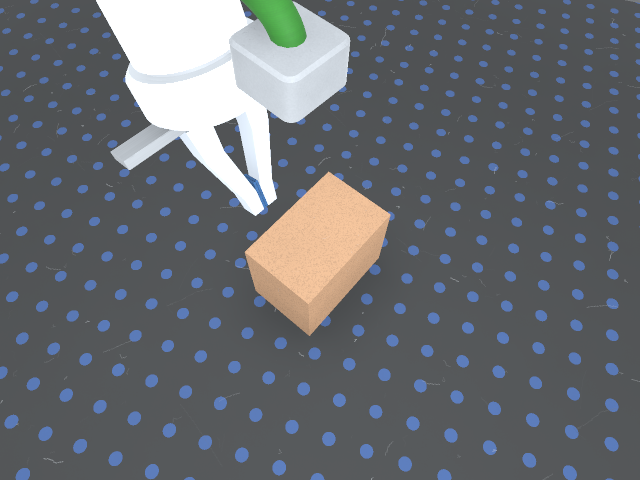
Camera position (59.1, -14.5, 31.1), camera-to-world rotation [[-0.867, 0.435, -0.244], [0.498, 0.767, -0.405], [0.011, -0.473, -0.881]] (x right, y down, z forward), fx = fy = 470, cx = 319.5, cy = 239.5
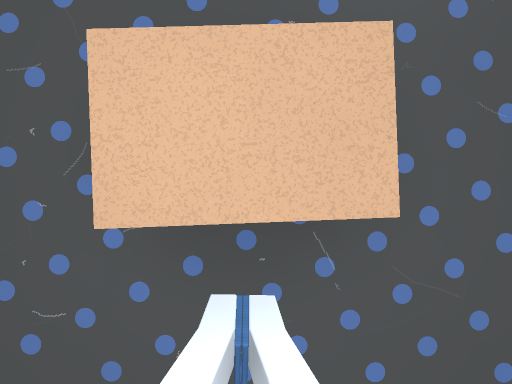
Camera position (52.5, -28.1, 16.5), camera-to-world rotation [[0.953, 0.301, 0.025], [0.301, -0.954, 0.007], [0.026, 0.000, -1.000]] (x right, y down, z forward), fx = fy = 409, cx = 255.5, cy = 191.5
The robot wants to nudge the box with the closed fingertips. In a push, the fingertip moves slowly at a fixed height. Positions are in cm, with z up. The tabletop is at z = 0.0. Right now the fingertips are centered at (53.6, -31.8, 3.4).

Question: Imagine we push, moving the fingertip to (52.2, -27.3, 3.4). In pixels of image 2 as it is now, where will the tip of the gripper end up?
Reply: (244, 167)

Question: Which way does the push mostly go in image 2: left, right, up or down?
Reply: up

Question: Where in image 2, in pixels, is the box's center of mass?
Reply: (244, 139)

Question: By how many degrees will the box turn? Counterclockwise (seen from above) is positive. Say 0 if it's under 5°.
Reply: 0
